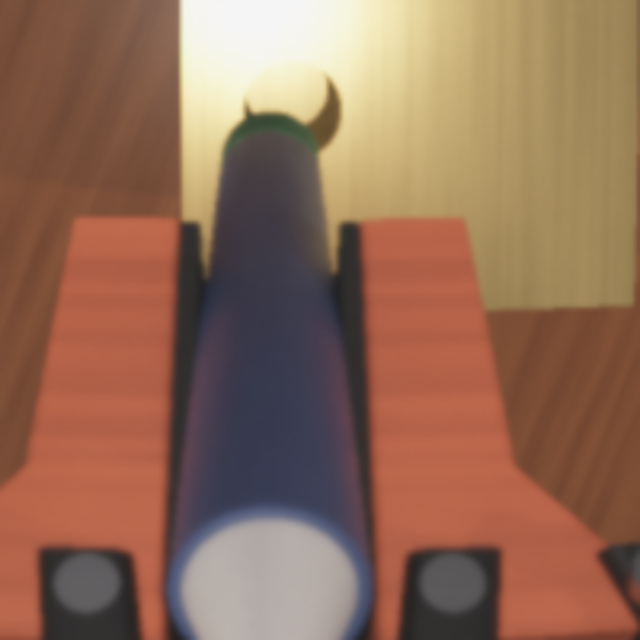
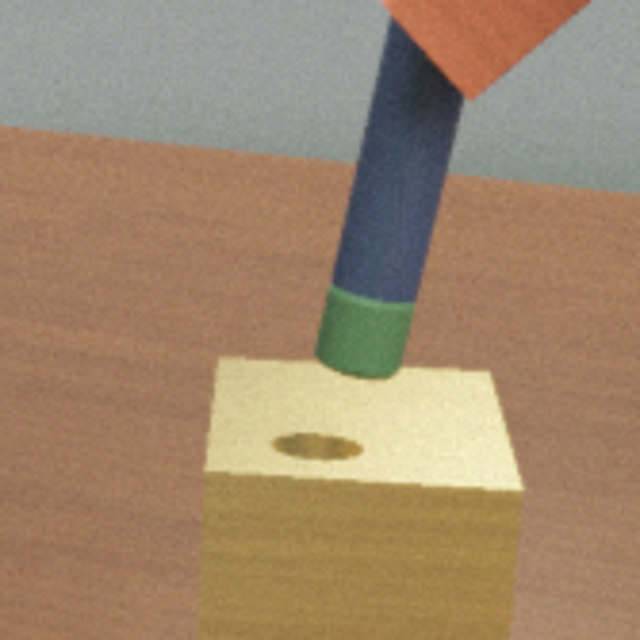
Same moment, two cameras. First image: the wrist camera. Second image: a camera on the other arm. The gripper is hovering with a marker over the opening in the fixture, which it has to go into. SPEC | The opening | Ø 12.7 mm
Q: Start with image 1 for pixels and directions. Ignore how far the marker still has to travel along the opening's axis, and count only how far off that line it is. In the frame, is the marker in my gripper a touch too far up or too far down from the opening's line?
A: down

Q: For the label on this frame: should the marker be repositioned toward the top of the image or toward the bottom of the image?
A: Top

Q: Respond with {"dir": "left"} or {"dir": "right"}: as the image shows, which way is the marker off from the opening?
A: {"dir": "left"}

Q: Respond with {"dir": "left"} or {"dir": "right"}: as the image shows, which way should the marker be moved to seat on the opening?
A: {"dir": "right"}

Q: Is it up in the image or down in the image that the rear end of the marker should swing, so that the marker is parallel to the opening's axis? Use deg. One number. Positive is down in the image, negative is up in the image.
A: -9

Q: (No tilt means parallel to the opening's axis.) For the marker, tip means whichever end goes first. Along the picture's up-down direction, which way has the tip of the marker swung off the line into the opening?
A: Upward

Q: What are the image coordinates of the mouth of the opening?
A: (292, 110)

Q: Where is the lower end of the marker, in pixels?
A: (269, 155)

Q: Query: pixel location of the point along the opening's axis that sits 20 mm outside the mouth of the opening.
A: (297, 125)

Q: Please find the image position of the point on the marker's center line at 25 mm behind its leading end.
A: (269, 220)

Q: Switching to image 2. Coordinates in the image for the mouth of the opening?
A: (316, 446)

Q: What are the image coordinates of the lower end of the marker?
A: (355, 369)

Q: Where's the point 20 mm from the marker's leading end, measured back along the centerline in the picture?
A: (388, 223)

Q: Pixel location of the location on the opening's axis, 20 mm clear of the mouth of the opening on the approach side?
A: (325, 302)

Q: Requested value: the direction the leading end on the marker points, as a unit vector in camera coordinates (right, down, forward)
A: [-0.17, 0.95, 0.28]

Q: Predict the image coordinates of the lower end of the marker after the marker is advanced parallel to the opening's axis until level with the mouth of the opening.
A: (349, 455)

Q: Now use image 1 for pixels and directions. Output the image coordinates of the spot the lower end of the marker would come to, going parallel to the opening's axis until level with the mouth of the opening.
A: (269, 144)

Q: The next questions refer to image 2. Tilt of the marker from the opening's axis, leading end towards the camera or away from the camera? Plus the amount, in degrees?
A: 0°

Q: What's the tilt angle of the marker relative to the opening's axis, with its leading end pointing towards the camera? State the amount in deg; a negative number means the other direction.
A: 0
